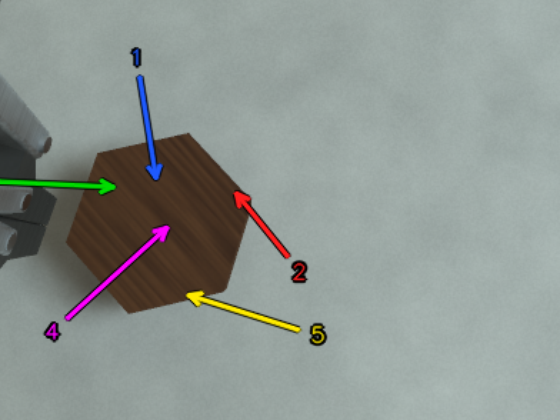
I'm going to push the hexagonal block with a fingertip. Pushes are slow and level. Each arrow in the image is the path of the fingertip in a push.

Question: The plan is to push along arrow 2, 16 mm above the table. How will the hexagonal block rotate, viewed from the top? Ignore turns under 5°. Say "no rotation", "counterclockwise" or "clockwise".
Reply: counterclockwise

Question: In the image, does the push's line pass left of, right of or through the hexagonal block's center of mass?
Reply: Right of it

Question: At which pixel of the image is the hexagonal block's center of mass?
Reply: [165, 224]

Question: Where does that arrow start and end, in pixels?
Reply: From [287, 255] to [236, 193]
